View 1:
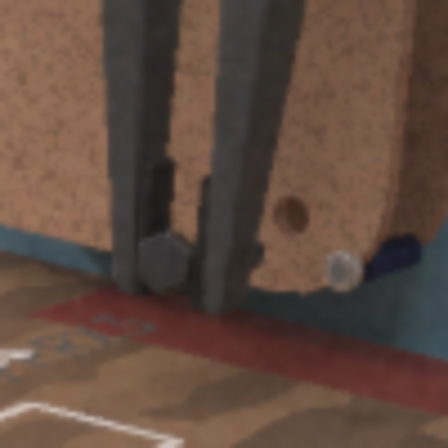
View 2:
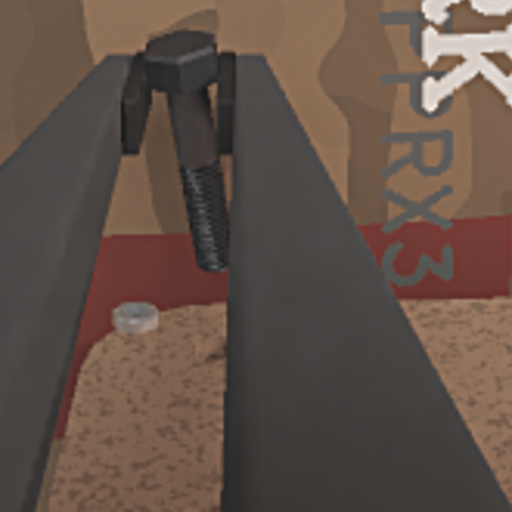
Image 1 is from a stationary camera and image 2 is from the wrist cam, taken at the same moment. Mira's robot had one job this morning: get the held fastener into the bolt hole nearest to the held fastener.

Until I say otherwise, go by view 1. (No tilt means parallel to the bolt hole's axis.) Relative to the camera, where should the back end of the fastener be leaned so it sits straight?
Away from the camera

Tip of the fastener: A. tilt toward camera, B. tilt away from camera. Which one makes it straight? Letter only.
A

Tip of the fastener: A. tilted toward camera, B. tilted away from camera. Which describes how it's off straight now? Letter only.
B

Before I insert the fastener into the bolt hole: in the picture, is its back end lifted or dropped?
Lifted

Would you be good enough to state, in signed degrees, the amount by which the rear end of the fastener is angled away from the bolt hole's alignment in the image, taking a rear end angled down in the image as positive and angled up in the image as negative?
-5°

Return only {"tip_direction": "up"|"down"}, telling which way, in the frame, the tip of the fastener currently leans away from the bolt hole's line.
{"tip_direction": "down"}

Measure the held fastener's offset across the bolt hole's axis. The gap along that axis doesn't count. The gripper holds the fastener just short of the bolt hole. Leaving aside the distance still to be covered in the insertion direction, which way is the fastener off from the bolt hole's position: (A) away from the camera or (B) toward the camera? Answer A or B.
A

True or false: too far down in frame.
True

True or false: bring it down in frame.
False
